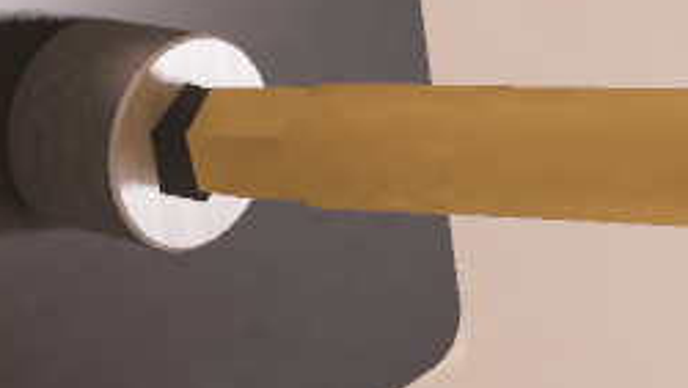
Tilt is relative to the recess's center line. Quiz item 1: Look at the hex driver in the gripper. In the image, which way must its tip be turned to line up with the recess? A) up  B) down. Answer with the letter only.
A
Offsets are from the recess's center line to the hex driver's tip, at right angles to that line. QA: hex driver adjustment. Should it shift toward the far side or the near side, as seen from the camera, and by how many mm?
Near side, 0.6 mm
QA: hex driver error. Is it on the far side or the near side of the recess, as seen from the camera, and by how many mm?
Far side, 0.6 mm
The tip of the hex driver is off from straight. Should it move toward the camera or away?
away
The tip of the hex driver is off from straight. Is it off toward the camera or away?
toward
